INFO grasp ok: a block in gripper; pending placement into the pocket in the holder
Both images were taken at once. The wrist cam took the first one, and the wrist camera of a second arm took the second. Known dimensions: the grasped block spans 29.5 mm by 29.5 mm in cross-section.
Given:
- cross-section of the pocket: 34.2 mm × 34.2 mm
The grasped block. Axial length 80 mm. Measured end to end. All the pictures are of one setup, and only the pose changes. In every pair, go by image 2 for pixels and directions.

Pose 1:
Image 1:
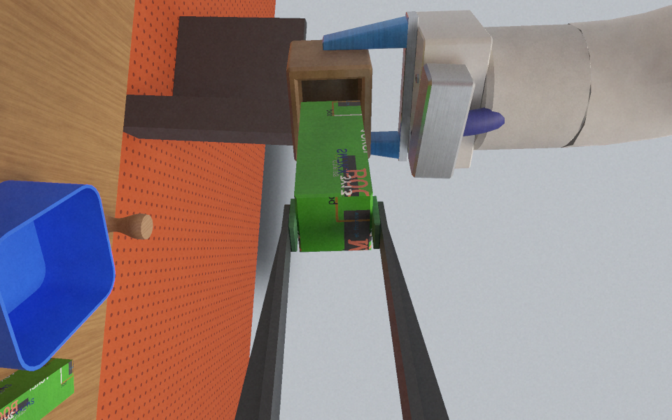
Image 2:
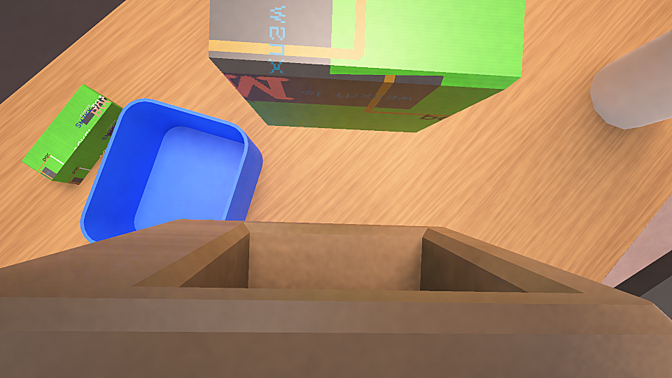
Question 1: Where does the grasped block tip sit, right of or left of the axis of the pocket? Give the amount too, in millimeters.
0.0 mm
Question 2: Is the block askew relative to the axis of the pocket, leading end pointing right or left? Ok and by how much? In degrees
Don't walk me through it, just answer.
0.0°
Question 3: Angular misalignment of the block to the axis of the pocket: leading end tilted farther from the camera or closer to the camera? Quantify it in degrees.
0.0°
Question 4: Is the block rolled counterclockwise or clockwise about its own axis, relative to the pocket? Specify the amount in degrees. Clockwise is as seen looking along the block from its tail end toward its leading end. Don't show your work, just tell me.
0.0°
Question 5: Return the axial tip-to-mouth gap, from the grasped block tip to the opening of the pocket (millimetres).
18.6

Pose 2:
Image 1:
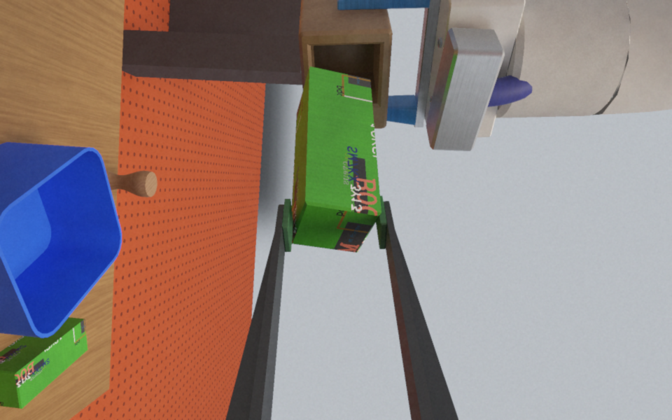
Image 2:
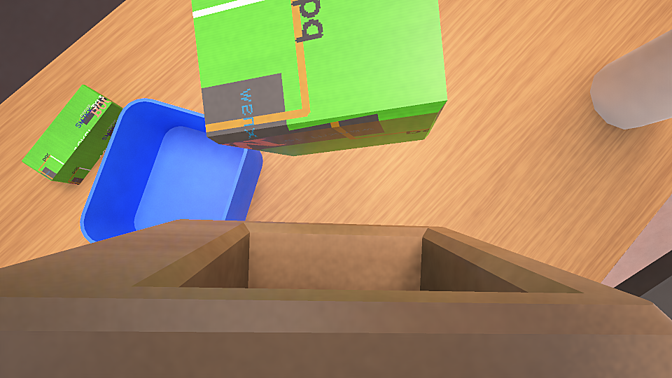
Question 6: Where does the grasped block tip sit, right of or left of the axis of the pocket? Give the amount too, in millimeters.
1.2 mm left
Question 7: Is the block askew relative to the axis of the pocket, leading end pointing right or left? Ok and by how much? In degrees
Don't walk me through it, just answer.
8.1° right
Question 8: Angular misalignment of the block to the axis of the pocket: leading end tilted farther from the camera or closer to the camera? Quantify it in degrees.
0.2° farther
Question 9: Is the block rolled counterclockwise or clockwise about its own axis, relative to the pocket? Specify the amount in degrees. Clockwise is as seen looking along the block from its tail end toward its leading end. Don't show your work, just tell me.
16.6° clockwise
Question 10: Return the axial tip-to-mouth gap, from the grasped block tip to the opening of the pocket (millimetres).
15.4

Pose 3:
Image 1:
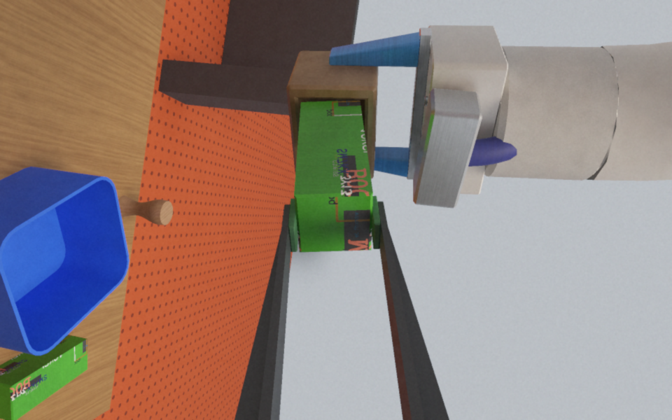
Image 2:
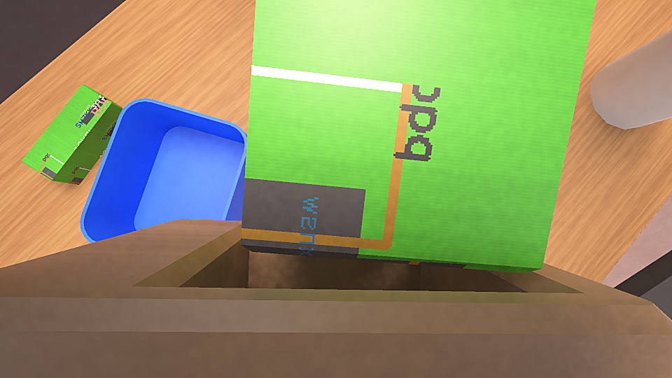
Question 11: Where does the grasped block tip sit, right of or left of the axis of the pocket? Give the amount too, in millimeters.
3.3 mm right
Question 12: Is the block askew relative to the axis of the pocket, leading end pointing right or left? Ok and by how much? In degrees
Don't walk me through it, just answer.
4.2° left
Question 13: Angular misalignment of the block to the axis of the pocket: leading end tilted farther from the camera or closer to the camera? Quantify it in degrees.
6.2° farther
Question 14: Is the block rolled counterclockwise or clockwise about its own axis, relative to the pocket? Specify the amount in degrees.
0.0°
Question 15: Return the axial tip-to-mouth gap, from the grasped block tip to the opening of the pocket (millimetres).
2.5

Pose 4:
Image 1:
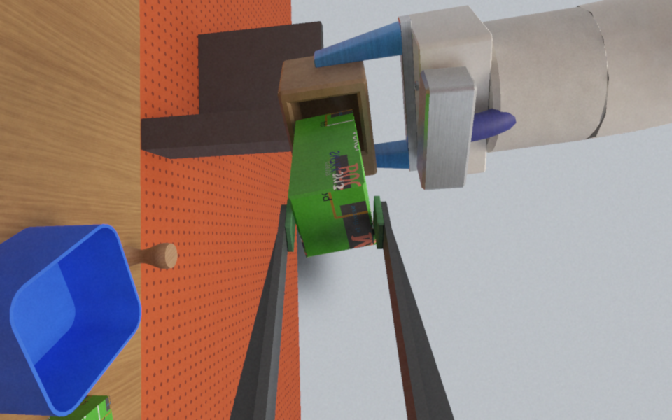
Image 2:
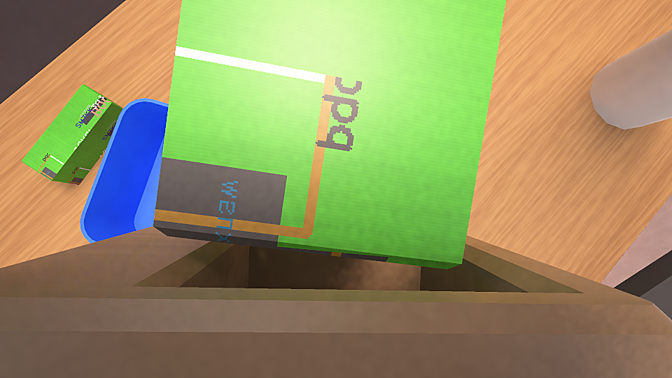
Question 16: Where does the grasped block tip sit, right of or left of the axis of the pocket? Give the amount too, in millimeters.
5.2 mm left
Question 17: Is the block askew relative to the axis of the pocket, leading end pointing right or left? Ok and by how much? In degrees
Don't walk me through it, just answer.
6.4° left
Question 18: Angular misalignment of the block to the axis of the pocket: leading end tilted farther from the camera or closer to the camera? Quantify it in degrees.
1.1° farther
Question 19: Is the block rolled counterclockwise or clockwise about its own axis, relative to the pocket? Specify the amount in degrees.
3.1° counterclockwise
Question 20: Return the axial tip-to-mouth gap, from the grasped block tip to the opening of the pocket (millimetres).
2.1

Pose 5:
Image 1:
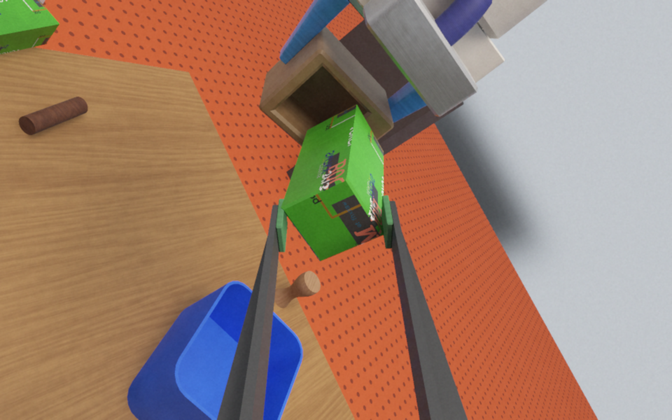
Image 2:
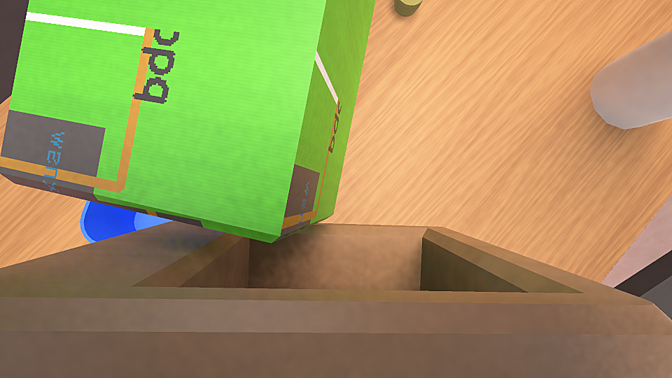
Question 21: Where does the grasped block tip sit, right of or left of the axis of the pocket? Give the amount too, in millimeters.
18.6 mm left
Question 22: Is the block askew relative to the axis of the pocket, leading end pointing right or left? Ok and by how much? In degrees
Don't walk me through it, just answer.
9.0° left
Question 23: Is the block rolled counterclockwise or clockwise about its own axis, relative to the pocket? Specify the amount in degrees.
12.2° clockwise
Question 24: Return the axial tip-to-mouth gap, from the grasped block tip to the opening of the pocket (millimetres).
4.7
